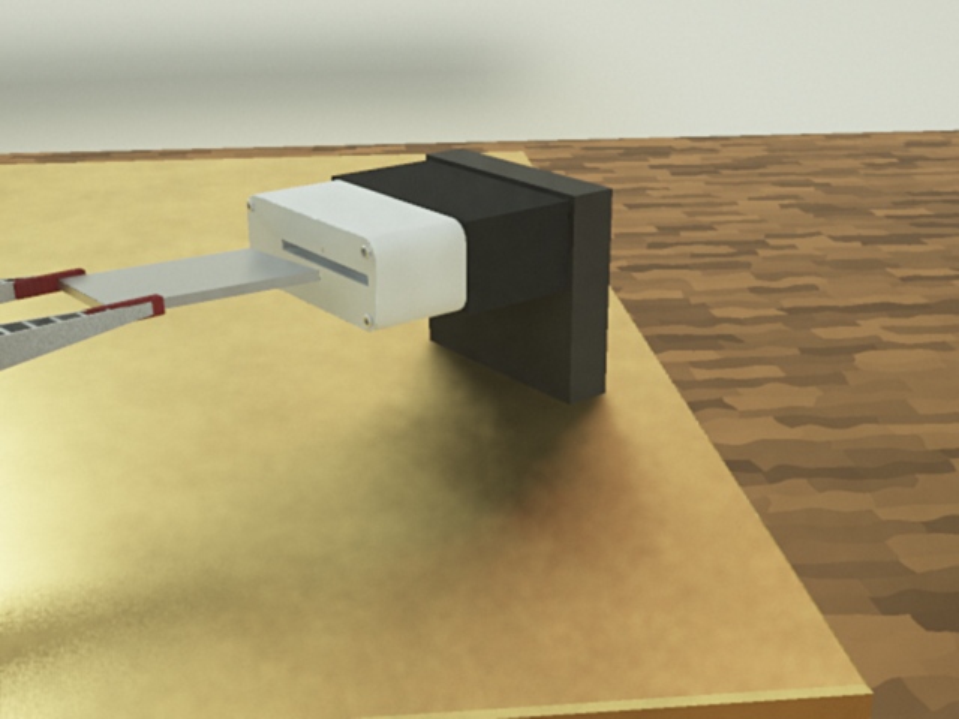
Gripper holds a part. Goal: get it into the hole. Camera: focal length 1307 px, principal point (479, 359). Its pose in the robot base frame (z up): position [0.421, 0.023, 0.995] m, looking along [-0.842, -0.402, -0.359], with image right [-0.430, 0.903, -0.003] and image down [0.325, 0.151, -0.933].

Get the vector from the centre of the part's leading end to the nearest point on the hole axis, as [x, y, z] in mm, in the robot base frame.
[3.6, 7.2, -0.2]

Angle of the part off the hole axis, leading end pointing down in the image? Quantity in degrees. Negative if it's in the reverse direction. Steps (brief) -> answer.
Leading end at (283, 263)
50 mm back along its center line: (169, 283)
If it were straight, that would be at (173, 286)
The difference has a component of 4.0 px up in the image
At about 2.52 px/mm, that's 4.0 / 2.52 = 1.6 mm
Its tail end leans asin(1.6 / 50) = 2° that way, so its leading end points down in the image
Answer: 2

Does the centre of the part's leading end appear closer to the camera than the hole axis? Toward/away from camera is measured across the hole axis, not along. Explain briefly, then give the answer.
Leading end at (283, 263), hole at (323, 262)
Gap along the axis ≈ 14.5 mm
Pushed straight in, it lands at (313, 257)
Its miss has a component of 8.8 px farther from the camera
Scale that way ≈ 1.16 px/mm
Offset = 8.8 / 1.16 = 7.6 mm
Answer: no

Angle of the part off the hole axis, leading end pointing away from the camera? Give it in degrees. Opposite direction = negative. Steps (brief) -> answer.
Leading end at (283, 263)
50 mm back along its center line: (169, 283)
If it were straight, that would be at (173, 286)
The difference has a component of 3.9 px farther from the camera
At about 1.0 px/mm, that's 3.9 / 1.0 = 3.9 mm
Its tail end leans asin(3.9 / 50) = 4° that way, so its leading end points closer to the camera
Answer: -4

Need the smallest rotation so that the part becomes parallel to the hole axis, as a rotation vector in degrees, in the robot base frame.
[0, 0, 5]

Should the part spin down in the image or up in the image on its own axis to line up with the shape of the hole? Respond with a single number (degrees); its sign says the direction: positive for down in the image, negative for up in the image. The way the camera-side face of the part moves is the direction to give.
6

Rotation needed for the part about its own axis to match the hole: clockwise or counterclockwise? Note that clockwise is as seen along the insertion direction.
clockwise

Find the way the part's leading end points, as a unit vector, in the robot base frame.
[-0.85, 0.52, 0.00]

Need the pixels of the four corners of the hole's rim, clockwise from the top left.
(281, 239), (368, 275), (368, 287), (282, 249)

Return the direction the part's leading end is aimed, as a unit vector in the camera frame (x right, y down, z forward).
[0.84, -0.19, 0.51]

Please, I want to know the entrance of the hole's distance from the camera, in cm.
55.7 cm

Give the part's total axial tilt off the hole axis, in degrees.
5°
